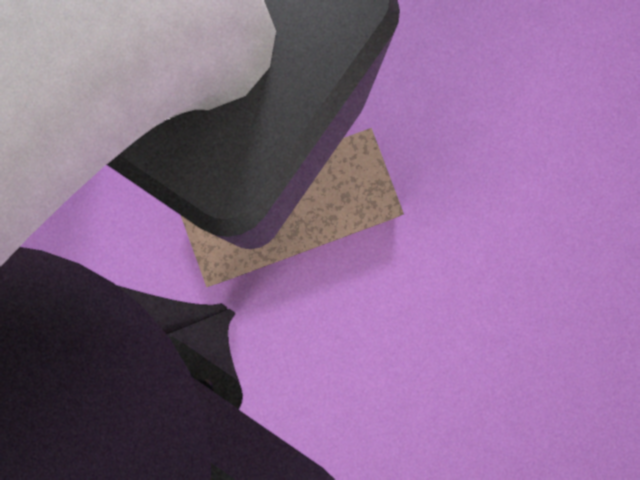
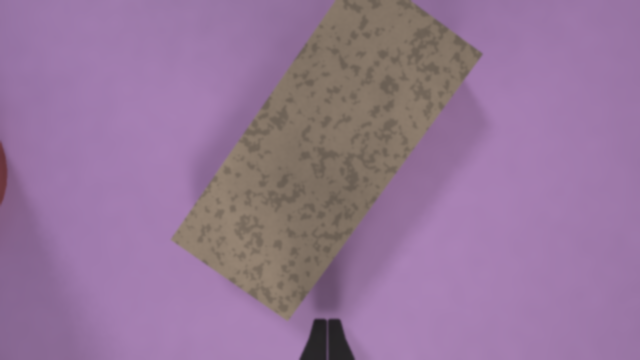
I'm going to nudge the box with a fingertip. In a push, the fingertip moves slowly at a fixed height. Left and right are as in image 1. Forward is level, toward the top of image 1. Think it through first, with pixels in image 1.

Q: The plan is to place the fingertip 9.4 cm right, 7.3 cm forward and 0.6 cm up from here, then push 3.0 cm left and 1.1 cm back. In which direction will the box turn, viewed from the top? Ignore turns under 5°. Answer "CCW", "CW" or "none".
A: Center of mass: (291, 209)
Path: (417, 162) to (355, 185)
The line of the push goes through the center of mass.
That leaves almost no lever to turn it.
Answer: none
